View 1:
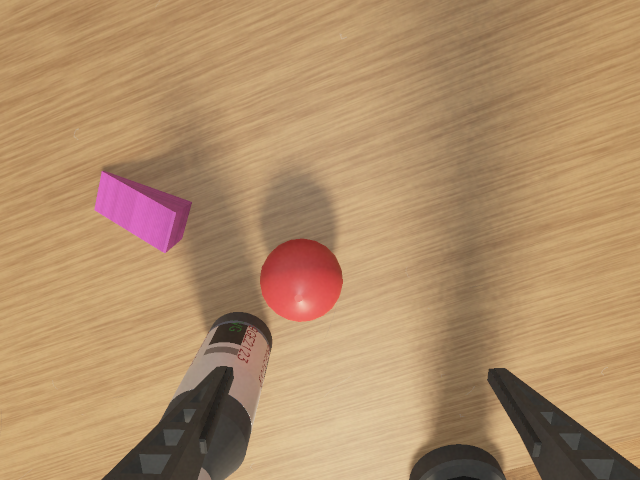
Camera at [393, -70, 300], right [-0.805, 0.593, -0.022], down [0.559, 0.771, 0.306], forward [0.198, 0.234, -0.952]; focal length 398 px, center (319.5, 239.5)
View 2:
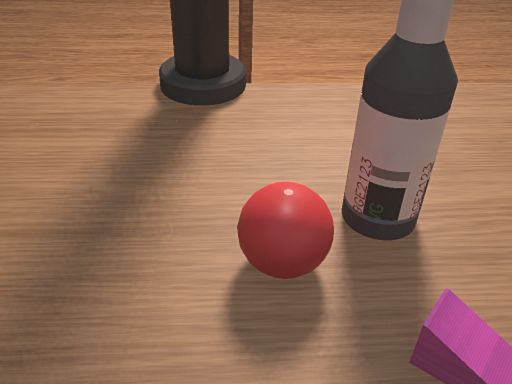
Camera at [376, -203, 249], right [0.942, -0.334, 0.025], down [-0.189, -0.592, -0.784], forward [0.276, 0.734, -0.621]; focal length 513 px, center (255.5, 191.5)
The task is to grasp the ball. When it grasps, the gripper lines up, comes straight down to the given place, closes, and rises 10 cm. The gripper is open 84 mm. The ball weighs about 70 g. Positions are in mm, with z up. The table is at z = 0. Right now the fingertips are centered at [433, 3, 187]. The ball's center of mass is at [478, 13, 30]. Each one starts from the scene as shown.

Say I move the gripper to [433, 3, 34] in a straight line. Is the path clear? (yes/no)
yes

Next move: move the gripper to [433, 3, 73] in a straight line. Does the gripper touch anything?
No.

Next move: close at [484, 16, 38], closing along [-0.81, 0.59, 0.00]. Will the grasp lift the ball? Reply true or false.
true

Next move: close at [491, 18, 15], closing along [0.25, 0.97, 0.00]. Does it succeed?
Yes.

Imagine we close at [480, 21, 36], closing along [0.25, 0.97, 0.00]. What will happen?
It's held firmly, and lifts cleanly.

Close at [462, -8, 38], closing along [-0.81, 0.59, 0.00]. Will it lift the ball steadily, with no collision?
No.

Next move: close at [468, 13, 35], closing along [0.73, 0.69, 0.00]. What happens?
It's held firmly, and lifts cleanly.

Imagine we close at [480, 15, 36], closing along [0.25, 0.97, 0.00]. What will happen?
It's held firmly, and lifts cleanly.
